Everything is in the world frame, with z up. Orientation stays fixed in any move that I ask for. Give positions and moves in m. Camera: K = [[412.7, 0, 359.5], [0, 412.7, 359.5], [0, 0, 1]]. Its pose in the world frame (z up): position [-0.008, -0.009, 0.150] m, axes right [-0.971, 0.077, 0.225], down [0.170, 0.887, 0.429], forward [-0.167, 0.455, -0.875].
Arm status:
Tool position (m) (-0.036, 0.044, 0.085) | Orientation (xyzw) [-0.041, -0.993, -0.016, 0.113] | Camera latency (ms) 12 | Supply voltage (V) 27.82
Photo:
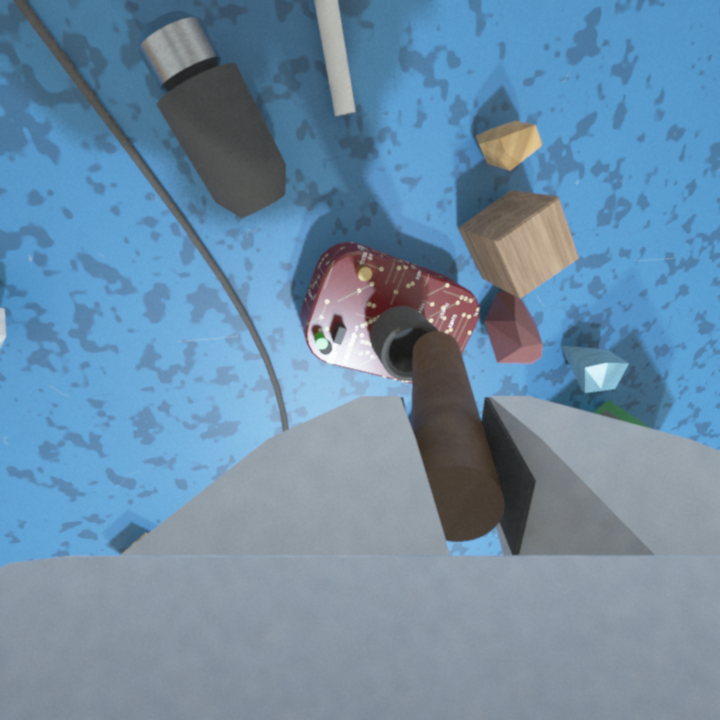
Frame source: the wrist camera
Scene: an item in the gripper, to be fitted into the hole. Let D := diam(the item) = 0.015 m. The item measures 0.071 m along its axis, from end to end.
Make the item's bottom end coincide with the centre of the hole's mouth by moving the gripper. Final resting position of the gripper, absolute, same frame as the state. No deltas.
(-0.030, 0.045, 0.080)
